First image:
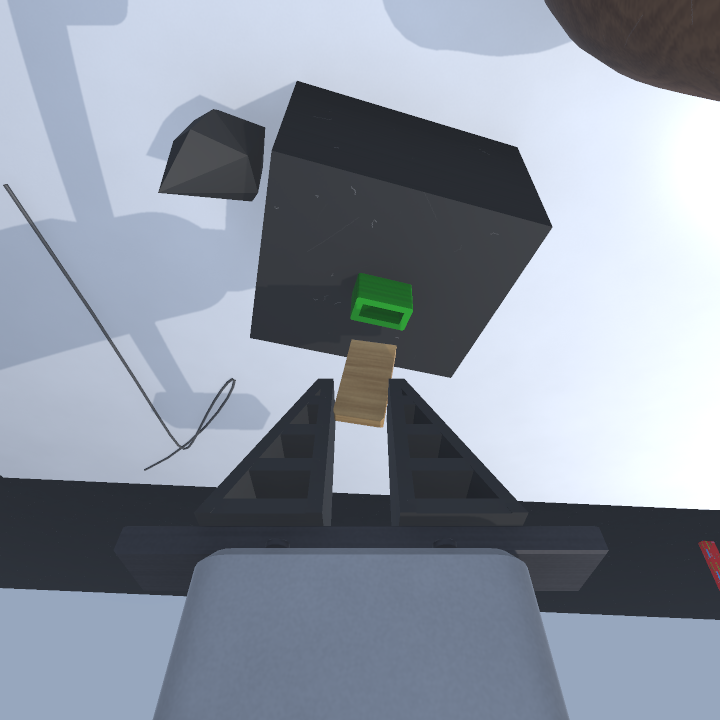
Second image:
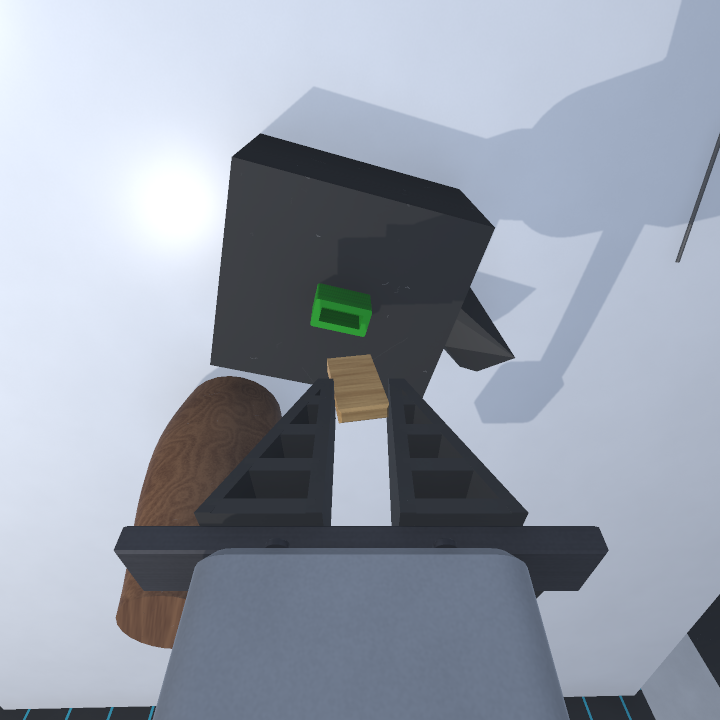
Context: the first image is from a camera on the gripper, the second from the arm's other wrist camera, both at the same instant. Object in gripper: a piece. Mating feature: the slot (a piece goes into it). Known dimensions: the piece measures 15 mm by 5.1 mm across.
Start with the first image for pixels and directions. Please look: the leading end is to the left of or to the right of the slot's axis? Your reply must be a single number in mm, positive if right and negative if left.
-2.4

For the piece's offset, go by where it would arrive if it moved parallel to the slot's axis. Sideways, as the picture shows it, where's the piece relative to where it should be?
Too far left

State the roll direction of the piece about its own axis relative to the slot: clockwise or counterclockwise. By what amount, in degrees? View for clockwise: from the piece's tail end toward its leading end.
15° counterclockwise

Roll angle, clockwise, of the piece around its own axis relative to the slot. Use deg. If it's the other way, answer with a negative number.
-15

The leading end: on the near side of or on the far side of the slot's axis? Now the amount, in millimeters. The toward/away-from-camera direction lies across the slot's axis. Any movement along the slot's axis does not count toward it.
5.6 mm to the near side

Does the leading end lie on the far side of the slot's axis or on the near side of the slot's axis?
Near side

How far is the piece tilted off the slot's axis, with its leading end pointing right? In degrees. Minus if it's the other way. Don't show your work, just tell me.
9

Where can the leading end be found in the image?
(374, 345)

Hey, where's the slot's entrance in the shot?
(381, 314)

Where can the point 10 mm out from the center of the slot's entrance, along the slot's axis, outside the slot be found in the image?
(381, 333)

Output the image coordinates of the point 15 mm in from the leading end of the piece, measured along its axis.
(366, 381)

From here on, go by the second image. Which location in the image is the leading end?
(348, 361)

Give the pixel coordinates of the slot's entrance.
(341, 318)

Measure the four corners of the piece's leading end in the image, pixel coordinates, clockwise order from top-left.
(329, 359), (367, 355), (367, 363), (329, 367)

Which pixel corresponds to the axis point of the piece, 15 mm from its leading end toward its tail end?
(355, 386)

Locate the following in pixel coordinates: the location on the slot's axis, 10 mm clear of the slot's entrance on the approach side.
(340, 331)

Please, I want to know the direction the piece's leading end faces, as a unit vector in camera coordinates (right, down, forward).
[-0.18, -0.51, 0.84]

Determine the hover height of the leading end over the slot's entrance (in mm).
21.3

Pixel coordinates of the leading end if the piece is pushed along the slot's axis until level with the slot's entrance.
(348, 331)

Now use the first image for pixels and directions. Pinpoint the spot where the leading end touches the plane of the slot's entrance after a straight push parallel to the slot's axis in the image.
(374, 303)
